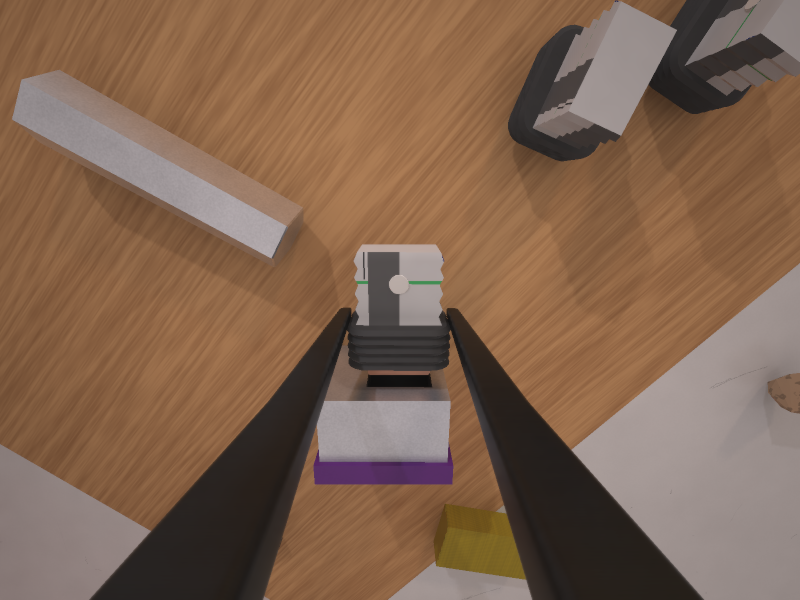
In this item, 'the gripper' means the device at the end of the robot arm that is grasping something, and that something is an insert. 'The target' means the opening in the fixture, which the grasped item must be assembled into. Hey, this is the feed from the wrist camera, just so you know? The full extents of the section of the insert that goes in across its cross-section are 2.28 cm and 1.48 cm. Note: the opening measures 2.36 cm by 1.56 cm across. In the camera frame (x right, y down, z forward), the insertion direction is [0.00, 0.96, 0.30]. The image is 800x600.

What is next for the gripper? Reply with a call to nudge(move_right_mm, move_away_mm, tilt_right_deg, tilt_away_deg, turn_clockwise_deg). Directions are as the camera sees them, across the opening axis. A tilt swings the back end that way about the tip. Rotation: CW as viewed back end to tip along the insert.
nudge(0.2, 0.1, 0, 0, 0)
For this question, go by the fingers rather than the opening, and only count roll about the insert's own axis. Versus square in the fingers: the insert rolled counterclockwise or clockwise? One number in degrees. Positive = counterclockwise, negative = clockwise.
0.0
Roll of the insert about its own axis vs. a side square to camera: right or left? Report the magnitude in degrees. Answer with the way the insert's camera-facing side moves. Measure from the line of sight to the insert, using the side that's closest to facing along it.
0.0 degrees
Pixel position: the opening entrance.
x=399, y=376
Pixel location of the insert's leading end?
x=398, y=366
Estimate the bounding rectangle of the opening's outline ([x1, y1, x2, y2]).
[367, 366, 431, 386]
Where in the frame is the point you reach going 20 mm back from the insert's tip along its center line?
x=398, y=317
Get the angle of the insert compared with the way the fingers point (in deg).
92.3
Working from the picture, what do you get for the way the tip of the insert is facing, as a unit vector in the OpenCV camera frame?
[0.00, 0.96, 0.29]
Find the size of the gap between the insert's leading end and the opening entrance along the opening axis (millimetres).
4
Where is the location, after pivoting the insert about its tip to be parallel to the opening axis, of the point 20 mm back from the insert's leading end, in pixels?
x=399, y=317
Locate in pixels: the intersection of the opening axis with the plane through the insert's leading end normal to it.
x=399, y=366
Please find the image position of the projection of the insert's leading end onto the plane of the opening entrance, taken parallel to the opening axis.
x=398, y=376
